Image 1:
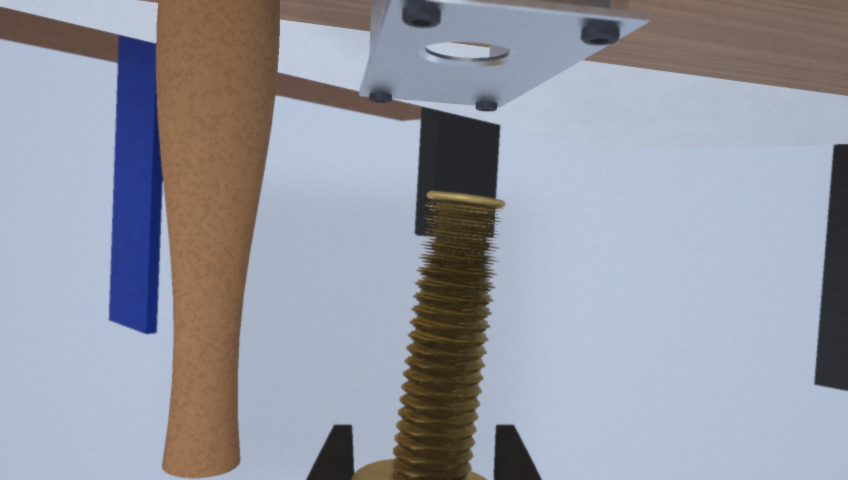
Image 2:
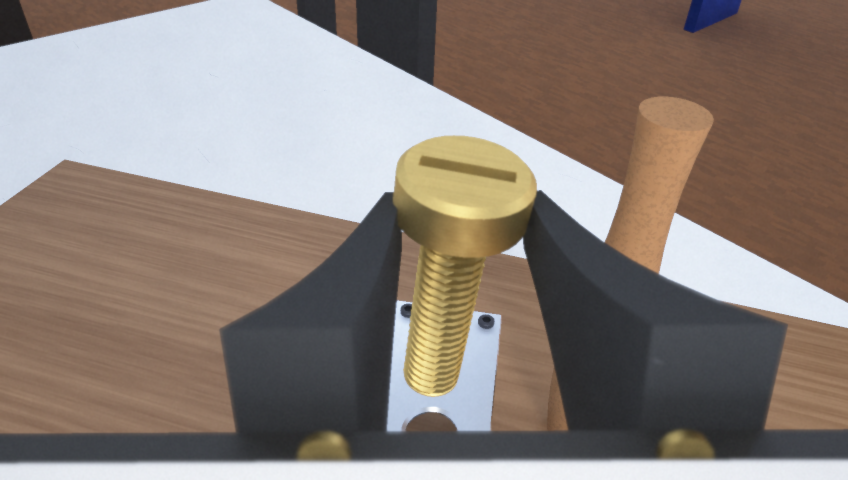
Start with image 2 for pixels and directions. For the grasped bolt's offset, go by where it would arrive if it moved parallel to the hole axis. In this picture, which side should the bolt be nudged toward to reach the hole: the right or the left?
It should be nudged toward the right.
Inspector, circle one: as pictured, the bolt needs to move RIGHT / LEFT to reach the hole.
Right
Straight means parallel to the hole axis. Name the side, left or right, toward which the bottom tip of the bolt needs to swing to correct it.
right
